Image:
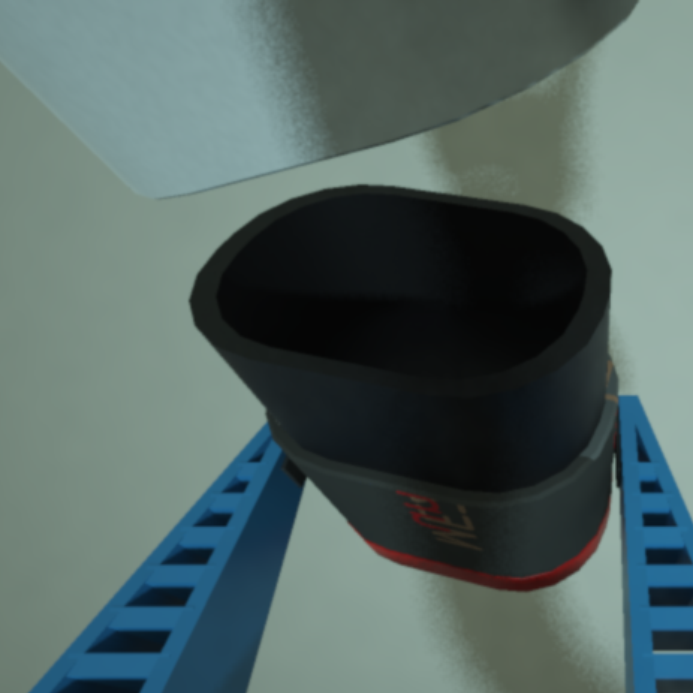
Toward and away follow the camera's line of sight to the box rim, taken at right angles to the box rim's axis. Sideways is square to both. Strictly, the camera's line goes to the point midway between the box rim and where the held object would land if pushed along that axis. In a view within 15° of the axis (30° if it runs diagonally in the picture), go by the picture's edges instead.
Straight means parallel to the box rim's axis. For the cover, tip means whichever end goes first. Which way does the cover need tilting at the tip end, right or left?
Left
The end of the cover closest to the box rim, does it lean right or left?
It leans right.
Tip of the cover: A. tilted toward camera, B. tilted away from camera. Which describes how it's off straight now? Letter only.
A
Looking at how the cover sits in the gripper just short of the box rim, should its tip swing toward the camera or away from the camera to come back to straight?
Its tip should swing 9° away from the camera.
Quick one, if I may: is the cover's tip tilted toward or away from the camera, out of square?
Toward
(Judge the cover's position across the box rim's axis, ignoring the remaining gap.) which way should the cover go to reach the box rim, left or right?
left
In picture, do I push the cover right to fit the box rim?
No
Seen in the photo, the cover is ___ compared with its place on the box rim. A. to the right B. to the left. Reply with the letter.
A
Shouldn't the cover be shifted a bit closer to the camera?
Yes
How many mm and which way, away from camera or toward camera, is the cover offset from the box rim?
5 mm away from the camera.
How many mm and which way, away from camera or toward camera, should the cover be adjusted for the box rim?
5 mm toward the camera.
